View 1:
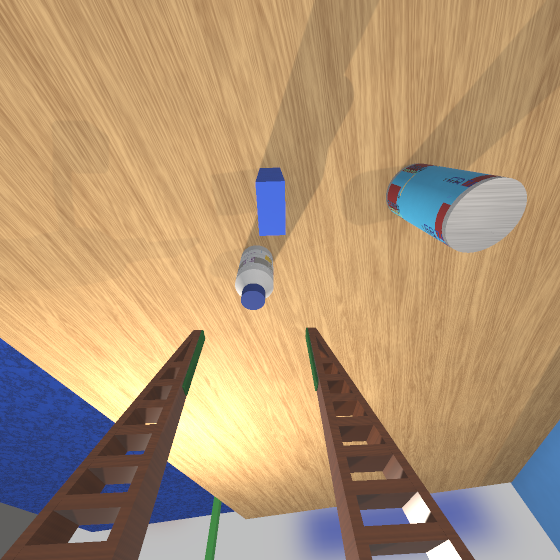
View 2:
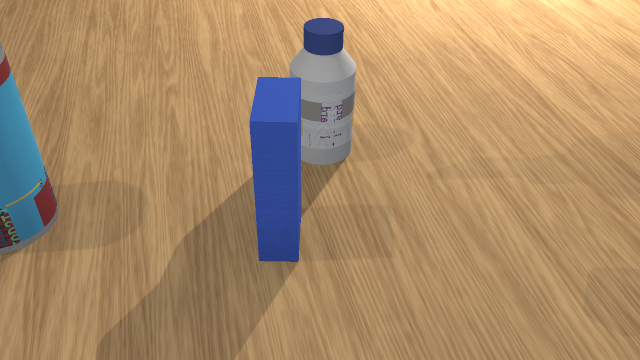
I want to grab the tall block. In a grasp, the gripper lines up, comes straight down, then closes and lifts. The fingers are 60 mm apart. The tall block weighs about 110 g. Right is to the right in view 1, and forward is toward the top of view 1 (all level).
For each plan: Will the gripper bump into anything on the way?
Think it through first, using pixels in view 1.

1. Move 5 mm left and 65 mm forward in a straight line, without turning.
Path of the gripper's tip: [255, 332] to [235, 227]
Height above the table: 213 mm to 213 mm
Nothing is in the way.
Answer: No
